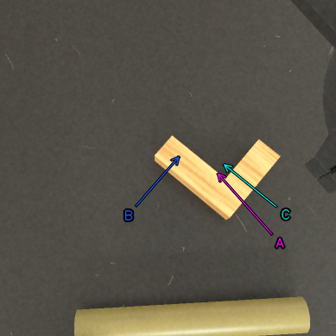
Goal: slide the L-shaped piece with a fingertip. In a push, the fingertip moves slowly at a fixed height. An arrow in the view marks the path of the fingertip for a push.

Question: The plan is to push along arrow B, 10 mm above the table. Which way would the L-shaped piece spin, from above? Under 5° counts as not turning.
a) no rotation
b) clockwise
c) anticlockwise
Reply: b
